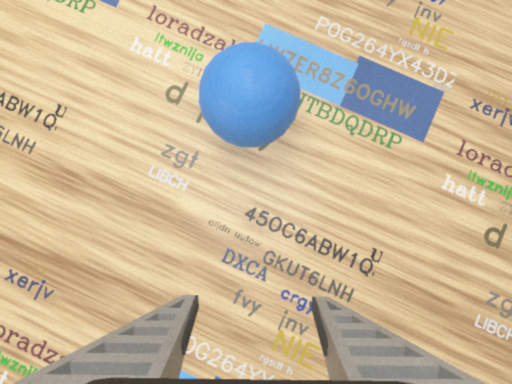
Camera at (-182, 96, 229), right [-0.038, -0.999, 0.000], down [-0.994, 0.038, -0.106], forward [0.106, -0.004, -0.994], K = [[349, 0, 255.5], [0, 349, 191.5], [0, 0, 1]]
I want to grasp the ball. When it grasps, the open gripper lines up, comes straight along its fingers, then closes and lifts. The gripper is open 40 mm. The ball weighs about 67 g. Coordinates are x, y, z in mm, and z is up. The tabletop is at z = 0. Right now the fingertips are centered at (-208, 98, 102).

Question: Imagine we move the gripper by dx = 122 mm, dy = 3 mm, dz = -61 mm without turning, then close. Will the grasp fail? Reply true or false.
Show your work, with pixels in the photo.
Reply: Open fingertips: (206, 56) and (277, 57)
Their height above the table: 41 mm
Way in: a finger hits the ball at (279, 59).
Answer: true
